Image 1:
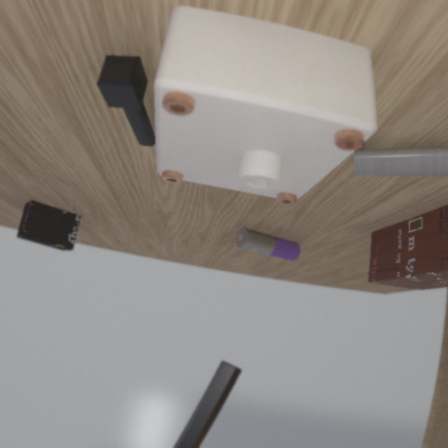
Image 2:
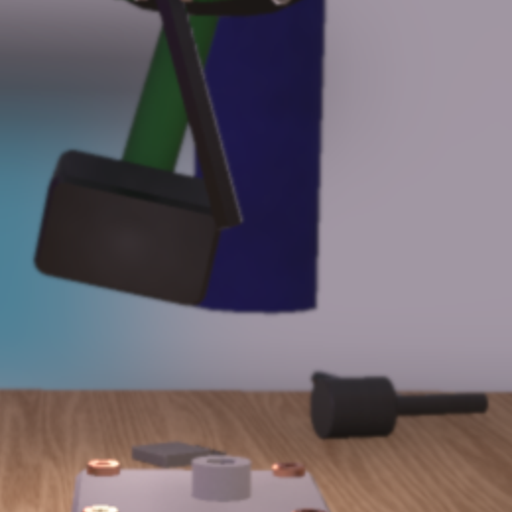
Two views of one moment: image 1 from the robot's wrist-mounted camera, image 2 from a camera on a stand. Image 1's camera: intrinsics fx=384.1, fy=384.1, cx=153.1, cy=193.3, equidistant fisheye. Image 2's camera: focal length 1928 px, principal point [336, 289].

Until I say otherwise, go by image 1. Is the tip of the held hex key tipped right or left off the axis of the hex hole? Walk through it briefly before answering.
Tip at [232, 364]
20 mm back along its center line: [192, 436]
If it were straight, that would be at [214, 442]
The difference has a component of 22.8 px left
At about 4.19 px/mm, that's 22.8 / 4.19 = 5.4 mm
Its back end leans asin(5.4 / 20) = 16° that way, so its tip points right
Final answer: Right

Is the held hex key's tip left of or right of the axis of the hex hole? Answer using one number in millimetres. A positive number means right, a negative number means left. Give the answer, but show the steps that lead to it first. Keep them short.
Tip at [232, 364], hex hole at [258, 183]
Gap along the axis ≈ 45.3 mm
Pushed straight in, it lands at [260, 183]
Its miss has a component of 2.2 px right
Scale that way ≈ 3.88 px/mm
Offset = 2.2 / 3.88 = 0.6 mm
Final answer: +0.6
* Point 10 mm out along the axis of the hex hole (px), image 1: [253, 221]
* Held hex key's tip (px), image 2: [230, 226]
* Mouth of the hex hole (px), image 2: [221, 461]
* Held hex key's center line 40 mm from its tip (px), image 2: [175, 21]
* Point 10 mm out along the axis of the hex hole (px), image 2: [223, 409]
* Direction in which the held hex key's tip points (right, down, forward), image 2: [0.25, 0.96, 0.12]
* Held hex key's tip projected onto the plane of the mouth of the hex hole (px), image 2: [224, 461]
